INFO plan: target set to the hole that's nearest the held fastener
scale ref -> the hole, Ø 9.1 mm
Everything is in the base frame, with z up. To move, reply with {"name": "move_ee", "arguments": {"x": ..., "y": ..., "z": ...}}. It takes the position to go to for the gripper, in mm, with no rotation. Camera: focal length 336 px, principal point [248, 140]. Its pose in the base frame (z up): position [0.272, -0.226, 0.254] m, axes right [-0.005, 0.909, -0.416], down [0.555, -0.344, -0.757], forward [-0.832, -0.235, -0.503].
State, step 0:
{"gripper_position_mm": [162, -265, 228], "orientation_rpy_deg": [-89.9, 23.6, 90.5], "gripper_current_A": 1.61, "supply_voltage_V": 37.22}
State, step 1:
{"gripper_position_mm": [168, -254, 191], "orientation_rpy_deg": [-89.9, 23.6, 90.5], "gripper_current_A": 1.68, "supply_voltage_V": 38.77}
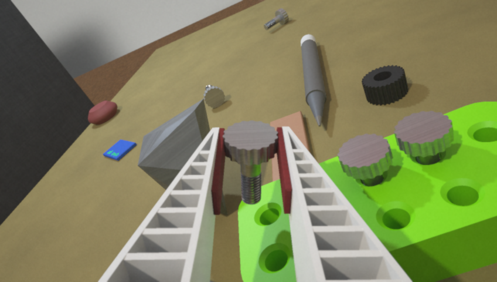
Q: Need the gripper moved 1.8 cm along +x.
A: {"name": "move_ee", "arguments": {"x": 186, "y": -254, "z": 191}}
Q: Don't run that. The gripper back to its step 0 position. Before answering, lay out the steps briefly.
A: Now at [168, -254, 191]
Move by [-6, -11, 37]
x: 168 - 6 = 162
y: -254 - 11 = -265
z: 191 + 37 = 228
=> {"name": "move_ee", "arguments": {"x": 162, "y": -265, "z": 228}}
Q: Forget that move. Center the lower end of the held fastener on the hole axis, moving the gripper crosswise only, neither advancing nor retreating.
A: {"name": "move_ee", "arguments": {"x": 166, "y": -252, "z": 191}}
